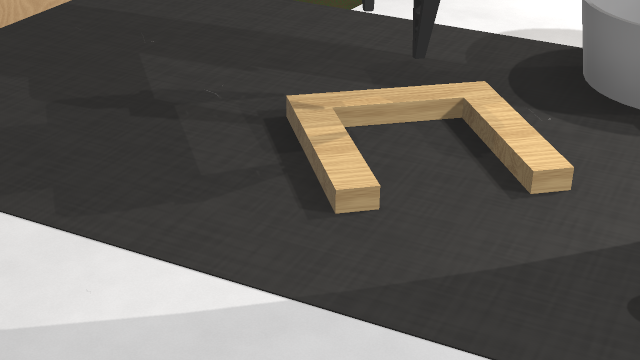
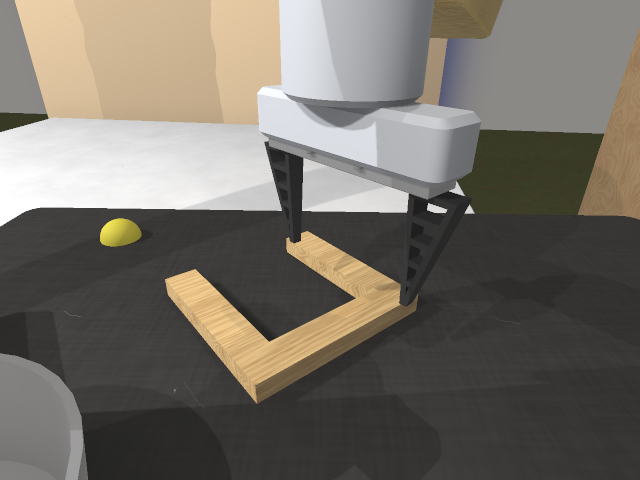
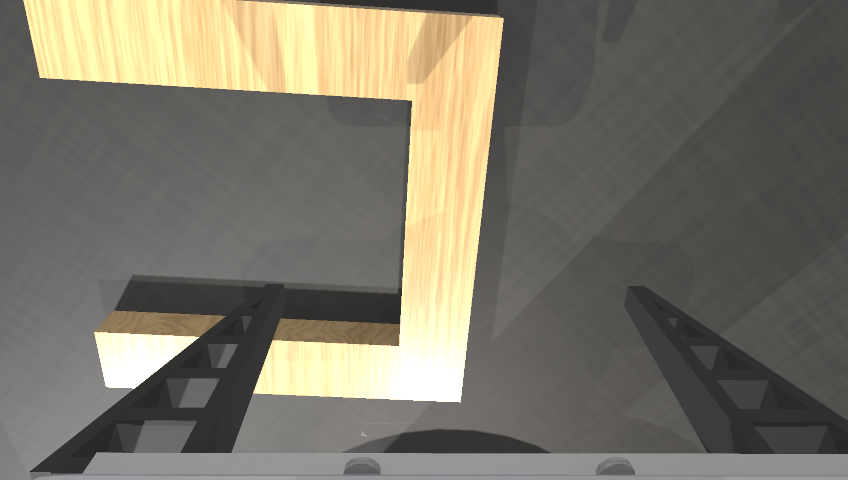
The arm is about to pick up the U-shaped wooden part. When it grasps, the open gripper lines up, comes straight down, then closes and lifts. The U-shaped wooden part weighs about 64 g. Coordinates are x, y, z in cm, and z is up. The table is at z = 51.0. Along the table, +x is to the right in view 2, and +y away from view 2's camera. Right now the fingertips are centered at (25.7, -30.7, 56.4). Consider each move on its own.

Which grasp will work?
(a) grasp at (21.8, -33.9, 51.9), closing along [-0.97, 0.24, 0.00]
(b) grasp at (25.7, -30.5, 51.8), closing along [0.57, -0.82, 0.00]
(b)

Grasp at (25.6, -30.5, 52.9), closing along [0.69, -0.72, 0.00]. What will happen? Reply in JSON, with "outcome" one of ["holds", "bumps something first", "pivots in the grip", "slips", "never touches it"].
{"outcome": "never touches it"}

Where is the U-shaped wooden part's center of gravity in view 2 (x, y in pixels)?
(299, 303)

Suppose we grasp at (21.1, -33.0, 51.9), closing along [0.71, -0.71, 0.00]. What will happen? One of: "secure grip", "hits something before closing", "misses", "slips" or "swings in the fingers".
hits something before closing

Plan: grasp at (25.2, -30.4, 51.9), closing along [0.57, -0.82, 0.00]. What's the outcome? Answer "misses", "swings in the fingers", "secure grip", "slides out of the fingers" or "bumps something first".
secure grip

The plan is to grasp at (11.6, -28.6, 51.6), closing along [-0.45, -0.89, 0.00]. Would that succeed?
No

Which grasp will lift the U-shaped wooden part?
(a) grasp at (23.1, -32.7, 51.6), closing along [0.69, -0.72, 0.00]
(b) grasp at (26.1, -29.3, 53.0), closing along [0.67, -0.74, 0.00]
(a)

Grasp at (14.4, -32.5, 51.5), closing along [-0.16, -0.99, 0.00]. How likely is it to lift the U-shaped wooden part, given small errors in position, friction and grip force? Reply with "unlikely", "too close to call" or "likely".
unlikely
